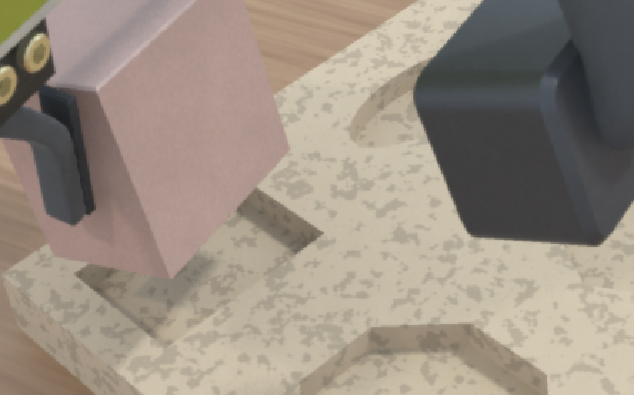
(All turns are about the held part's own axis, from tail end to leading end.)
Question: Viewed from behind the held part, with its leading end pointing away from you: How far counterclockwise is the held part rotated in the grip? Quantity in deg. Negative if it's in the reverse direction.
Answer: 1
